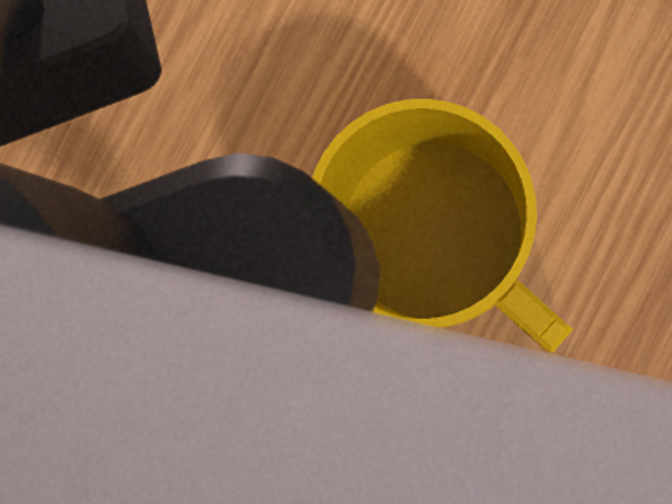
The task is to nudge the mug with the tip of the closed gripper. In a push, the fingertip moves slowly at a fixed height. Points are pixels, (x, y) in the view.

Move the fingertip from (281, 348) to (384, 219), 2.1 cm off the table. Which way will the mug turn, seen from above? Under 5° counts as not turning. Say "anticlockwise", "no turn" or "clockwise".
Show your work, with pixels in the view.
In the view, it goes mostly up.
The center of mass is at (439, 234). Projected to the push's height, it's at (441, 238).
The push's line passes left of the center of mass.
Pushing up, left of the center of mass, turns it clockwise.
Answer: clockwise
